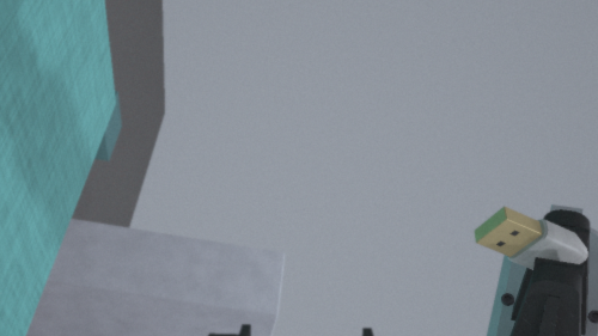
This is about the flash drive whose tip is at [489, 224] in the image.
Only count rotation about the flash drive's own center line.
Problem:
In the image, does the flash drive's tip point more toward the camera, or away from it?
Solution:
toward

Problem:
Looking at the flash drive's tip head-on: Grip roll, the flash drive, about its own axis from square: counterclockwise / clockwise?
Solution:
counterclockwise
